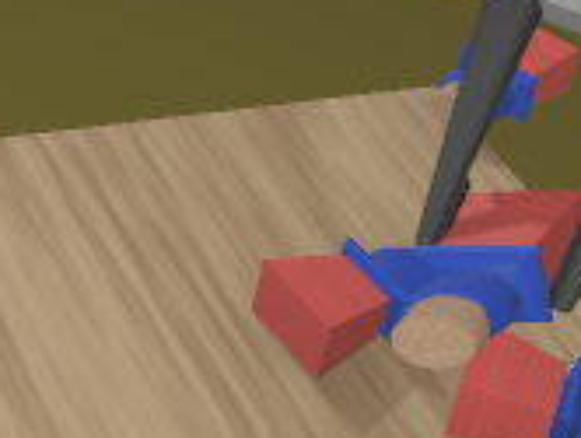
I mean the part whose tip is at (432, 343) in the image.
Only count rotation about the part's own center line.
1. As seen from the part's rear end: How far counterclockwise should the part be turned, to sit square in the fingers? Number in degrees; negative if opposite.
25
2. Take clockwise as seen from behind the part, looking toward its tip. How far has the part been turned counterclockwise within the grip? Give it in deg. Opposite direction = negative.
-25
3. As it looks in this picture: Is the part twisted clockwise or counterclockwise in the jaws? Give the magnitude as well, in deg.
25° counterclockwise
